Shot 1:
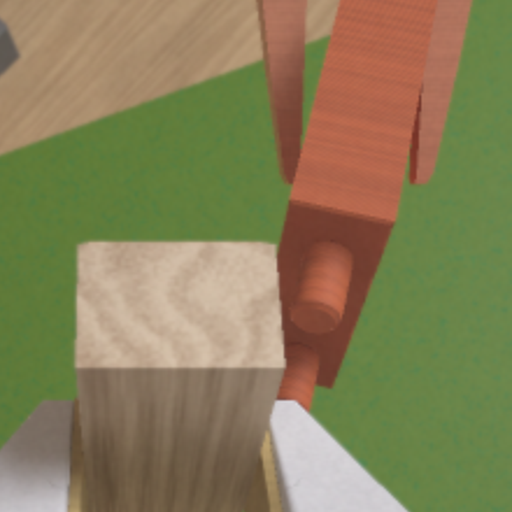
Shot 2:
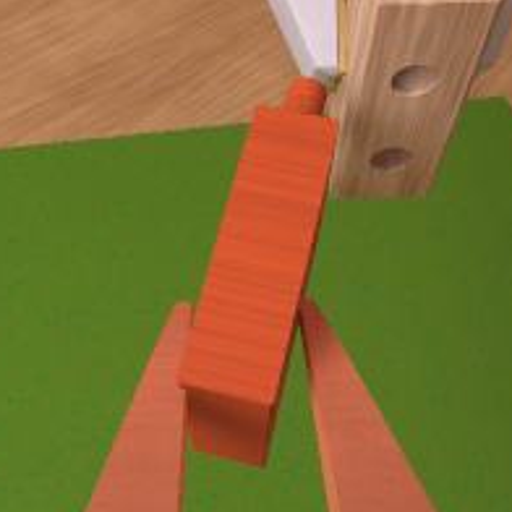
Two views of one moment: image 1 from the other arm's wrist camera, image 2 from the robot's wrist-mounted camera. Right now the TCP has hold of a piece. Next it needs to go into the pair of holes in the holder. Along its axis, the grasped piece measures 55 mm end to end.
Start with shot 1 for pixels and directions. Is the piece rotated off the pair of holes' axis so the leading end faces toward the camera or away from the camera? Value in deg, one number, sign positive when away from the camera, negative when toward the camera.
-3

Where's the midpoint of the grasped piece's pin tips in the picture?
(298, 371)

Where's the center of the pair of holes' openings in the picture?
(167, 380)

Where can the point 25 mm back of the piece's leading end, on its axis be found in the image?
(331, 225)

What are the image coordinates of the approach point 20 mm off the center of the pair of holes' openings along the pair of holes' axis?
(164, 255)

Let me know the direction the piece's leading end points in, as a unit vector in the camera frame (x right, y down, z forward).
[-0.25, 0.87, -0.43]

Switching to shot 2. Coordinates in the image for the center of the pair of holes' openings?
(402, 122)

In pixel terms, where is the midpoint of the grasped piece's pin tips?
(304, 128)

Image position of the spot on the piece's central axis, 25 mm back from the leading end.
(272, 253)

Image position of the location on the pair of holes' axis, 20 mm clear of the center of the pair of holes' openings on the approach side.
(415, 222)

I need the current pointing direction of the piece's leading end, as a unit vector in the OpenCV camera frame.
[0.25, -0.87, 0.42]

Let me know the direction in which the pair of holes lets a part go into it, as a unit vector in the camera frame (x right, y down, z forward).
[-0.01, -0.89, 0.46]

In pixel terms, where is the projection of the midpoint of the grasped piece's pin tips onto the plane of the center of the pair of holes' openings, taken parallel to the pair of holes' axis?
(303, 123)

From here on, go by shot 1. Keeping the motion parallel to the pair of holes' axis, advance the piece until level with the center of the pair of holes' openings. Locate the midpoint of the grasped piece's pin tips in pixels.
(299, 378)
